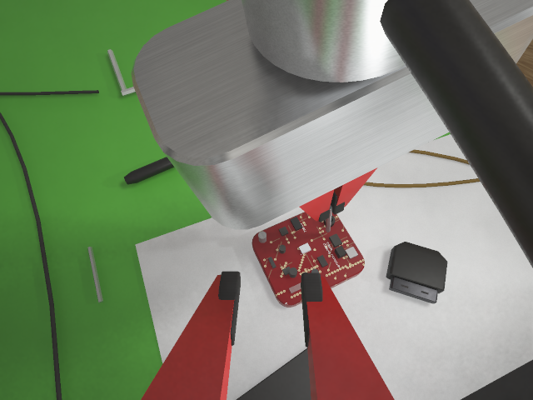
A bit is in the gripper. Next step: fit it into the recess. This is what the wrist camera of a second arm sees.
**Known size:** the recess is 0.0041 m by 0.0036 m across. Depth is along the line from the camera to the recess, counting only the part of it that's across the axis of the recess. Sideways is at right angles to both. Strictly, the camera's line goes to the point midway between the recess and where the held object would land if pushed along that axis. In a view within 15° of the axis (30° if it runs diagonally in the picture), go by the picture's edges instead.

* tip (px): (328, 230)
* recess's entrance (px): (329, 219)
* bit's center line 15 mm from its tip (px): (328, 223)
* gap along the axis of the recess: 1 mm
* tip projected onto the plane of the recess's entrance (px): (327, 231)
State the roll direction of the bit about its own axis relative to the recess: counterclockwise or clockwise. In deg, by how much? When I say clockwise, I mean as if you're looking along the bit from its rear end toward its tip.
Unclear from this view: probably between 26 degrees clockwise and 31 degrees counterclockwise. A closer look or another angle would help.
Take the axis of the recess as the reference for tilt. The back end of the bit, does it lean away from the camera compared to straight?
No
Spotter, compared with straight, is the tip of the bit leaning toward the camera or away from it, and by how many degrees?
Away from the camera, 6°
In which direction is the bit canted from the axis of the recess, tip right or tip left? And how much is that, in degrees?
5 degrees right
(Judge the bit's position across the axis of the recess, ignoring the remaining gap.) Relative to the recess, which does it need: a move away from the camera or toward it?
away
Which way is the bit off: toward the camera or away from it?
Toward the camera, 9 mm.
